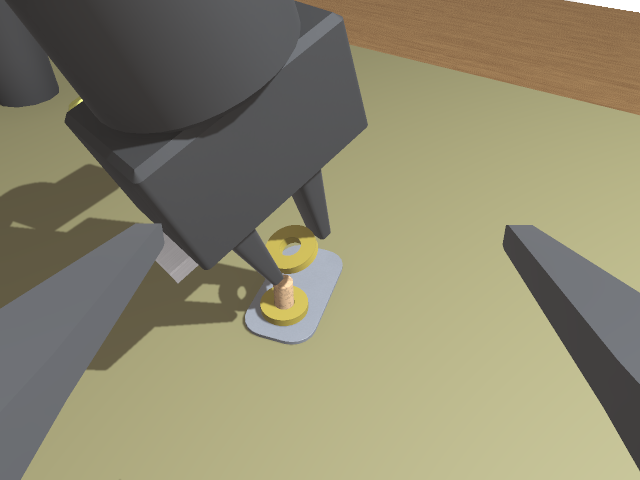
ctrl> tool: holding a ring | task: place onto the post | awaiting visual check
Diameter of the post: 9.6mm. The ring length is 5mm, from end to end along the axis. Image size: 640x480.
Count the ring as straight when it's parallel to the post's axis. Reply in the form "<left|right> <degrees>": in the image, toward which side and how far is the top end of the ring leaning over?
left 16
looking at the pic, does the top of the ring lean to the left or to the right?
left
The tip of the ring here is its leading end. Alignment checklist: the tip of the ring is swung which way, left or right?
right
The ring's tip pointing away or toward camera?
away
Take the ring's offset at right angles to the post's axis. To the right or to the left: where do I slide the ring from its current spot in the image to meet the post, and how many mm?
To the left, 5.5 mm
